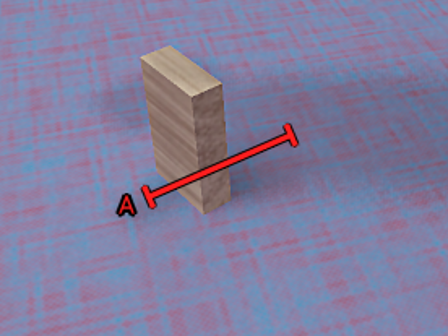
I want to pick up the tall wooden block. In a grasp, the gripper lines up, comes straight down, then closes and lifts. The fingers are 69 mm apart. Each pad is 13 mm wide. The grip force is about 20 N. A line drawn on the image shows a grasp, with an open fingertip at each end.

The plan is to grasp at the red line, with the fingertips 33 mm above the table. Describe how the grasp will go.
The fingers miss it, and close on air.
